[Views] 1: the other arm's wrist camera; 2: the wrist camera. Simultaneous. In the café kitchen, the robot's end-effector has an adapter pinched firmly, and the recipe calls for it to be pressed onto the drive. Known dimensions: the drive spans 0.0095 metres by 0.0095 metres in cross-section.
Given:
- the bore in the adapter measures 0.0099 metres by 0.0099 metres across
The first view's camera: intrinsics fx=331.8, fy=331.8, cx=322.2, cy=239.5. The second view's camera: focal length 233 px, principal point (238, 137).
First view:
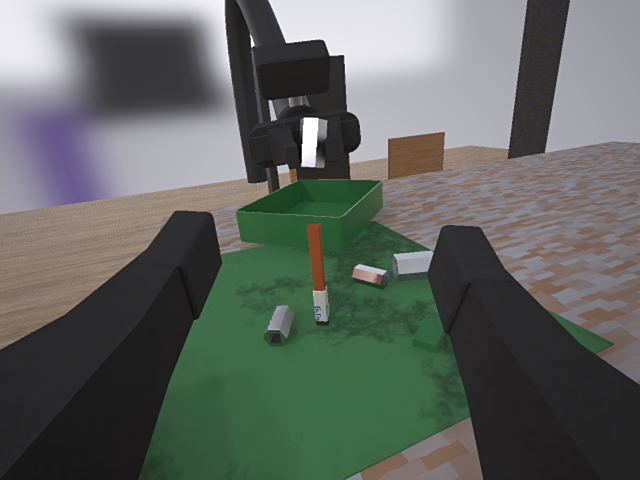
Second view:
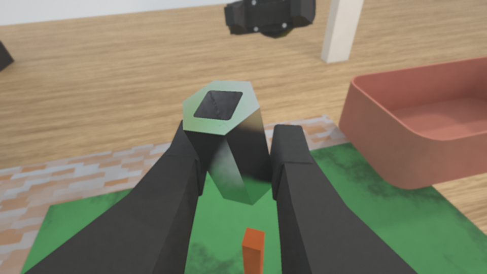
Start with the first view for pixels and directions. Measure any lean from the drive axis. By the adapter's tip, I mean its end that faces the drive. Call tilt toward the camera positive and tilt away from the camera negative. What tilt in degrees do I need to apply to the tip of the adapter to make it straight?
-9.1°
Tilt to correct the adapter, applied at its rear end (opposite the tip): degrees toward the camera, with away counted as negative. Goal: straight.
9.1°
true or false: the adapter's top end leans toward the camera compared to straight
false
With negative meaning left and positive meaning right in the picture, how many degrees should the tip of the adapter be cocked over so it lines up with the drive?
8.9°
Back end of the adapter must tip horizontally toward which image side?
Left
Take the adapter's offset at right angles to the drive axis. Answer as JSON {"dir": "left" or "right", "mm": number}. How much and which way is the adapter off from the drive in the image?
{"dir": "right", "mm": 2}
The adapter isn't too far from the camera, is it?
Yes, it is.
